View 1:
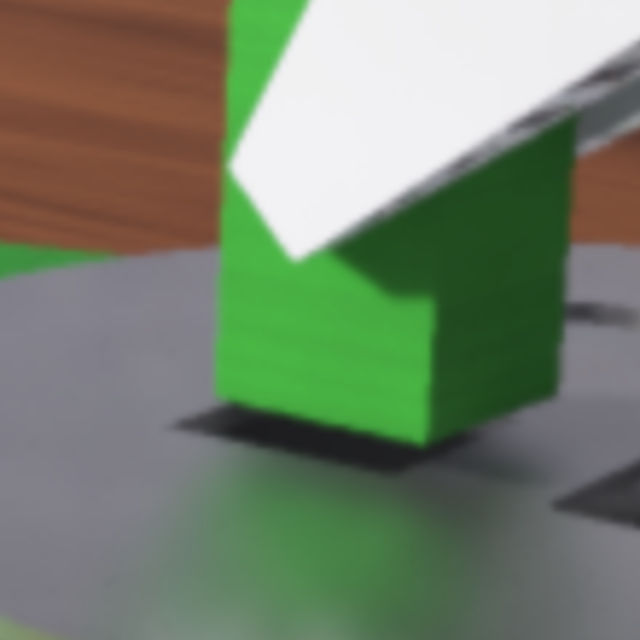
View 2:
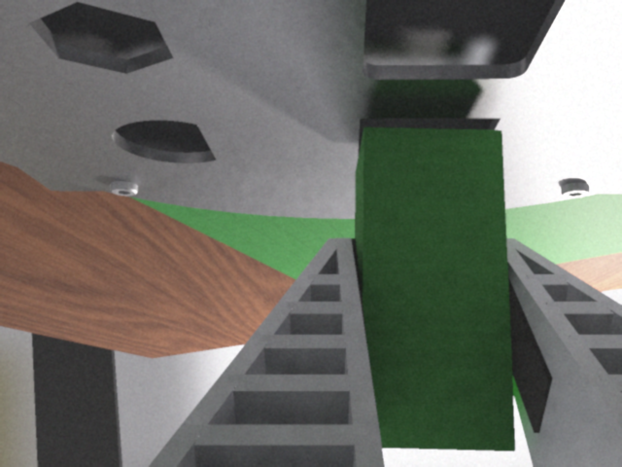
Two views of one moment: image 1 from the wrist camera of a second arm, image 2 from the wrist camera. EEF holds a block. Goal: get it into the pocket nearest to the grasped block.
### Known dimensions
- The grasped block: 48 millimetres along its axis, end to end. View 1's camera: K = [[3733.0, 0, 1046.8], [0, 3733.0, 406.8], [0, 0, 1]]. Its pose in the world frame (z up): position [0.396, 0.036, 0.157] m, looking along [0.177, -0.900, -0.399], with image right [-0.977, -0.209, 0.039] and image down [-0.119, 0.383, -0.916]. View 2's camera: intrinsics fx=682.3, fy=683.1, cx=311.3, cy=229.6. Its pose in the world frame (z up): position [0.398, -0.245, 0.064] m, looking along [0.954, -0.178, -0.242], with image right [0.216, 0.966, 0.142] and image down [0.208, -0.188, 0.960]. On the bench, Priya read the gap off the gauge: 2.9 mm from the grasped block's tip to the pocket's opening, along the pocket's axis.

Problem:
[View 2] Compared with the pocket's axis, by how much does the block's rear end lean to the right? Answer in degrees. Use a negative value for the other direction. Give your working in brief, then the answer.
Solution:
Tip at (422, 151)
30 mm back along its center line: (424, 329)
If it were straight, that would be at (425, 329)
The difference has a component of 1.2 px to the left
At about 6.34 px/mm, that's 1.2 / 6.34 = 0.2 mm
Its rear end leans asin(0.2 / 30) = 0° that way
So: 0
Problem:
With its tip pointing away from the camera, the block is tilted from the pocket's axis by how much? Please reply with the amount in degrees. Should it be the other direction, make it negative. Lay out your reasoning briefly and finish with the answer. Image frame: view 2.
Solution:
If it were straight, the block would be seen about 70° from end-on
It's seen about 70° from end-on
Its rear end leans 70 - 70 = 0°
So: 0
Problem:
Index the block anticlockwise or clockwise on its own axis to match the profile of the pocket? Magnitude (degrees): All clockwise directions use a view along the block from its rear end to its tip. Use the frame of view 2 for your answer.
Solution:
anticlockwise, 3°
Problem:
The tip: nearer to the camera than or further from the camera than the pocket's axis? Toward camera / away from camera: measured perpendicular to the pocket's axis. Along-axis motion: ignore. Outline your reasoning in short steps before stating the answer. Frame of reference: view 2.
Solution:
View 2: tip at (422, 151), pocket at (422, 143)
View 1: tip at (389, 397), pocket at (347, 423)
Let g be the gap along the axis, d the offset away from view 2's camera, and s the offset to the right in view 2
s ≈ -0.1 mm
In view 2 it looks 1.4 mm out along the axis: 0.93 g + 0.36 d = 1.4
In view 1 it looks 3.5 mm across the axis (right is positive): -0.91 d - 0.41 s = 3.5
Solving: g = 3.0 mm, d = -3.8 mm
So: nearer
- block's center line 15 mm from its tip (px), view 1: (398, 229)
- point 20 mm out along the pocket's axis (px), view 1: (359, 200)
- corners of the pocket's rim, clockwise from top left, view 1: (164, 426), (306, 374), (523, 419), (392, 475)
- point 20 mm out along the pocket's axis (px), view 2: (424, 254)
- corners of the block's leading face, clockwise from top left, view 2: (363, 126), (502, 129), (470, 173), (355, 170)
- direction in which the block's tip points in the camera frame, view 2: [0.02, -0.97, 0.23]
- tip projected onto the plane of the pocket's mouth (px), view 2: (421, 135)
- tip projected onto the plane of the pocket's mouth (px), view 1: (387, 429)
